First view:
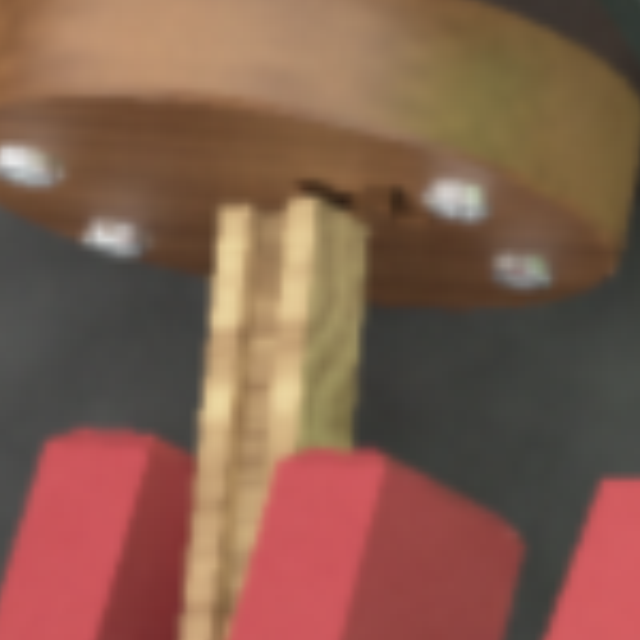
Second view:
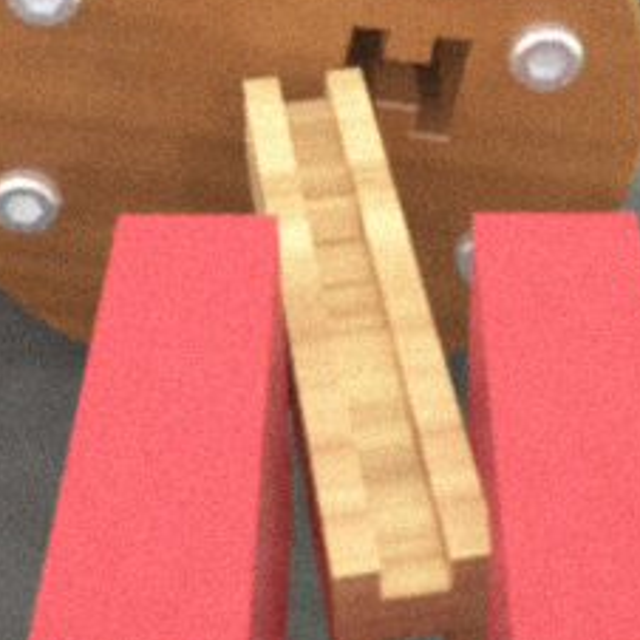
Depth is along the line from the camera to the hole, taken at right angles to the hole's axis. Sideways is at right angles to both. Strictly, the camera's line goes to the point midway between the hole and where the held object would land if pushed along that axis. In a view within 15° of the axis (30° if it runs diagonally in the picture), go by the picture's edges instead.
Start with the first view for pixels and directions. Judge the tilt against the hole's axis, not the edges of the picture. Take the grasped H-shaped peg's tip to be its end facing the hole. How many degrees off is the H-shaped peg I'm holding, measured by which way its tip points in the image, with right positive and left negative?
-8°

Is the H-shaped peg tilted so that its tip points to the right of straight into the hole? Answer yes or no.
no

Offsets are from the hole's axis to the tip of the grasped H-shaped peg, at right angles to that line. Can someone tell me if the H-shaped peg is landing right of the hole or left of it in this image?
It's landing left of it.

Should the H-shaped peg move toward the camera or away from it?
toward
